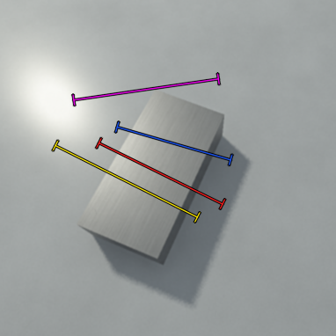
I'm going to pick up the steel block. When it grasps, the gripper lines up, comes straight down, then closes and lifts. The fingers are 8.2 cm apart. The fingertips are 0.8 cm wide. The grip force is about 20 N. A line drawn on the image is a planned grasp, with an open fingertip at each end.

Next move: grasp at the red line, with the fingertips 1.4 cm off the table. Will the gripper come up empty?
No
